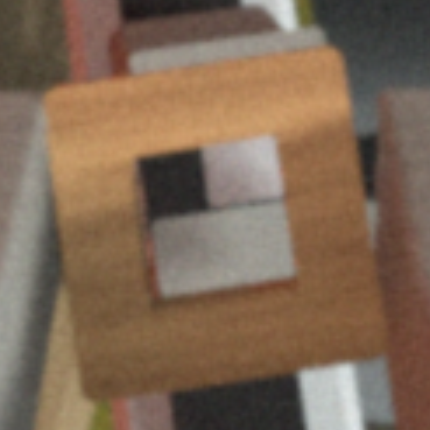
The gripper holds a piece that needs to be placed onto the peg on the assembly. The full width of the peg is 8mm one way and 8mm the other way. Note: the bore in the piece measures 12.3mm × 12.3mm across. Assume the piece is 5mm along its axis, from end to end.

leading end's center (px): (213, 213)
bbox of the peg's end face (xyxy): [198, 109, 293, 207]
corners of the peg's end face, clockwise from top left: (198, 122), (279, 109), (293, 194), (210, 207)
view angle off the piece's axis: 8 degrees
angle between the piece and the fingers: 27 degrees

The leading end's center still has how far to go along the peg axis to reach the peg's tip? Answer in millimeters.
Hard to tell when looking along the axis: roughly 6 to 21 mm. A side view would help.
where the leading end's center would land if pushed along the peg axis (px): (232, 210)

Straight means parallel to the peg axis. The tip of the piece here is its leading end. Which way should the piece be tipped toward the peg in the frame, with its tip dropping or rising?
dropping

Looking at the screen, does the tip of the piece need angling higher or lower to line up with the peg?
Lower

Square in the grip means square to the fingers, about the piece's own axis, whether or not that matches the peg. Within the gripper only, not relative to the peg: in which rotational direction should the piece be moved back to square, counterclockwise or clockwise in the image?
Clockwise

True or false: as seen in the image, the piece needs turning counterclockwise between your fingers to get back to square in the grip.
False

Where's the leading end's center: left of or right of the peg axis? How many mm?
left, 1 mm

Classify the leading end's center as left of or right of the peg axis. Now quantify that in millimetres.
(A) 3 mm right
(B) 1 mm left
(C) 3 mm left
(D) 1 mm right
B

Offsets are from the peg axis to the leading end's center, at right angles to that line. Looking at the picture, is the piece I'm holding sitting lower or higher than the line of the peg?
lower

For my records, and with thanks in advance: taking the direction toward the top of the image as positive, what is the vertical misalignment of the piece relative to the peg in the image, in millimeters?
-5 mm

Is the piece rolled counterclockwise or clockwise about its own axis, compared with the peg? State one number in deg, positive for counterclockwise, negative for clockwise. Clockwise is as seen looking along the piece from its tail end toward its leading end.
0
